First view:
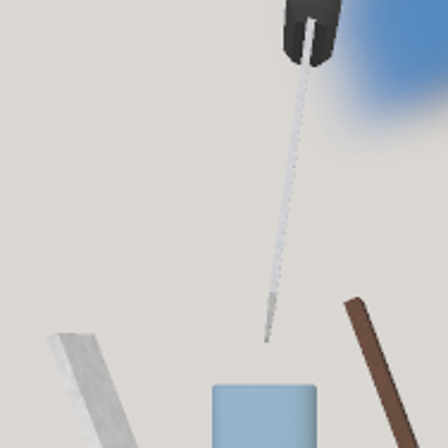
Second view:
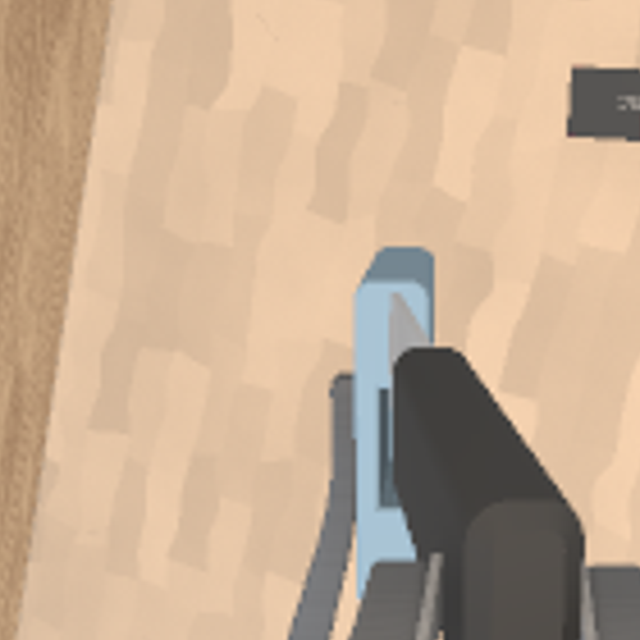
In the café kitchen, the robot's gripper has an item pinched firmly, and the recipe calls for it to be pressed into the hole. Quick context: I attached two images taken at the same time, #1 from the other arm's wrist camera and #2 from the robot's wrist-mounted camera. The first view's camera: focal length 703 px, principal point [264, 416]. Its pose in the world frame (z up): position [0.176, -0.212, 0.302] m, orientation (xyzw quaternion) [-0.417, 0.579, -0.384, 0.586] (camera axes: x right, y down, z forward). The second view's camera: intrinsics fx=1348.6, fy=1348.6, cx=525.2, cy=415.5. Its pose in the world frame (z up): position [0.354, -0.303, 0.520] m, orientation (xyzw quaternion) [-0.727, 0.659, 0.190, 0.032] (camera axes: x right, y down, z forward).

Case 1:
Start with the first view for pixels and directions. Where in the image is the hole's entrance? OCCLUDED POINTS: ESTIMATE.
[264, 386]
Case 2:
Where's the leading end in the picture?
[266, 341]
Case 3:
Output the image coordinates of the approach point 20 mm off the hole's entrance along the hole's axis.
[264, 261]
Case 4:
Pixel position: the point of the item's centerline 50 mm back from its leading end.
[303, 78]
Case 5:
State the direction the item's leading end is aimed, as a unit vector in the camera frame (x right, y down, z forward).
[-0.14, 0.99, 0.03]
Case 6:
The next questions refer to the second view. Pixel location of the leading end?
[391, 341]
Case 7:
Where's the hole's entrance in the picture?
[391, 450]
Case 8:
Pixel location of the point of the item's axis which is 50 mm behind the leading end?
[423, 409]
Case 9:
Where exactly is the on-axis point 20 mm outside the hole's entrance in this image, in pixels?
[384, 481]
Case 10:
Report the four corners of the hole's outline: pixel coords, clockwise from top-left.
[379, 390], [403, 390], [403, 508], [379, 508]
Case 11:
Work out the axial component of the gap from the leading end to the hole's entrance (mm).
8.9 mm
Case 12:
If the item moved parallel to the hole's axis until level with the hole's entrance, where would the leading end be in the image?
[393, 331]
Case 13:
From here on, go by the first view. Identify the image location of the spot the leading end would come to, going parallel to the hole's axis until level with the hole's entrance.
[266, 387]
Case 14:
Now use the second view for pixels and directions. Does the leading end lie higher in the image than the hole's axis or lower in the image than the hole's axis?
higher
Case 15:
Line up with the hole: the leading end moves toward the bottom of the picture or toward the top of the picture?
down
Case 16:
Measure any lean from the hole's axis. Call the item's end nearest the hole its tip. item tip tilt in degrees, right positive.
-8.0
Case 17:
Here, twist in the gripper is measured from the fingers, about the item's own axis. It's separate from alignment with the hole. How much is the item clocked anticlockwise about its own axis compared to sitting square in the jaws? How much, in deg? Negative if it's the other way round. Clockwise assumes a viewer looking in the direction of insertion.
0.0
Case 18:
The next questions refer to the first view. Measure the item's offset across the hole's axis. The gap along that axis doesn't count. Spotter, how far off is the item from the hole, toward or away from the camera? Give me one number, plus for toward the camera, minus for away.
-21.5 mm
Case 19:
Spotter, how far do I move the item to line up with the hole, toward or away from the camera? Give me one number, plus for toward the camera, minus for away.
+21.5 mm
